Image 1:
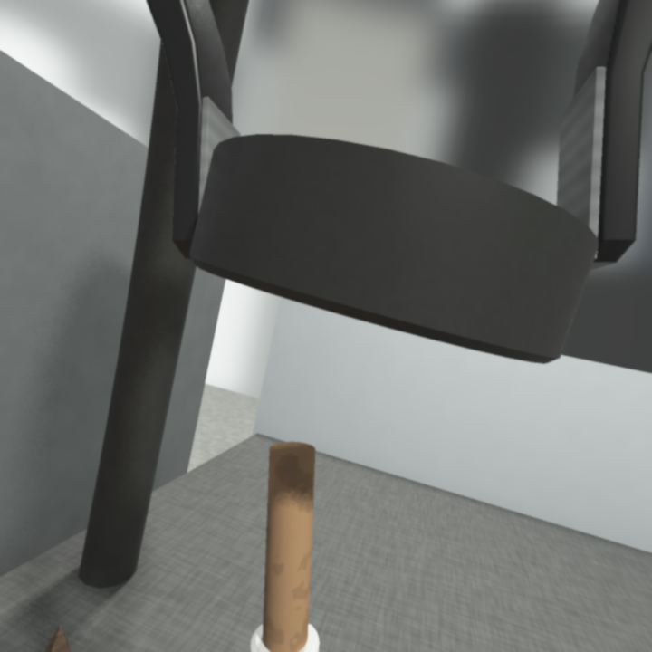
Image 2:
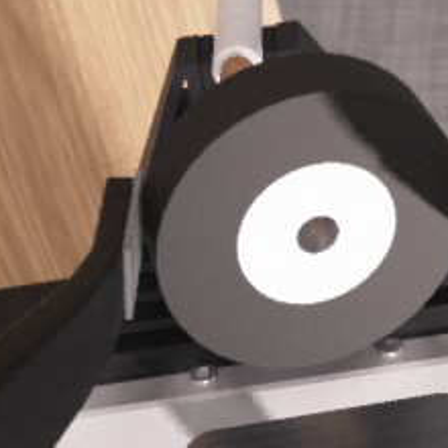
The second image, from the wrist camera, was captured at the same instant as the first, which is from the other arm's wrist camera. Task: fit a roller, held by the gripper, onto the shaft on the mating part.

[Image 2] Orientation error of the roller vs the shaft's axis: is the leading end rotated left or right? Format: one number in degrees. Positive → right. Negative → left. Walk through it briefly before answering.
Leading end at (294, 187)
10 mm back along its center line: (315, 229)
If it were straight, that would be at (296, 226)
The difference has a component of 18.9 px right
At about 7.97 px/mm, that's 18.9 / 7.97 = 2.4 mm
Its tail end leans asin(2.4 / 10) = 14° that way, so its leading end points left
Final answer: -14
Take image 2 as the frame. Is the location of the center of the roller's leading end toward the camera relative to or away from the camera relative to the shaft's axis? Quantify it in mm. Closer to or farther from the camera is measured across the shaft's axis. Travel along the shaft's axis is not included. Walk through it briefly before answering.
Image 2: leading end at (294, 187), shaft at (235, 136)
Image 1: leading end at (366, 309), shaft at (292, 448)
Let g be the gap along the axis, d the offset away from image 2's camera, and s the offset to the right in image 2
s ≈ 8.0 mm
In image 2 it looks 6.5 mm out along the axis: 0.46 g + 0.89 d - 0.04 s = 6.5
In image 1 it looks 15.8 mm out along the axis: 0.95 g - 0.29 d - 0.08 s = 15.8
Solving: g = 17.0 mm, d = -1.1 mm
Final answer: 1.1 mm toward
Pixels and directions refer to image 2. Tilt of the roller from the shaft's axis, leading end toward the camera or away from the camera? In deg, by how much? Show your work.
Leading end at (294, 187)
10 mm back along its center line: (315, 229)
If it were straight, that would be at (296, 226)
The difference has a component of 4.1 px away from the camera
At about 6.96 px/mm, that's 4.1 / 6.96 = 0.6 mm
Its tail end leans asin(0.6 / 10) = 3° that way, so its leading end points toward the camera
Final answer: 3° toward
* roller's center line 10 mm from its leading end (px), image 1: (389, 224)
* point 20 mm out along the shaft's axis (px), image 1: (299, 280)
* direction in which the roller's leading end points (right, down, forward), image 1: [-0.26, 0.96, 0.11]
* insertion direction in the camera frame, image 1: [-0.04, 1.00, 0.01]
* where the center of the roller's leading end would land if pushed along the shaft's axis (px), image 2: (291, 128)
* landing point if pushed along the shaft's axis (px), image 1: (360, 452)
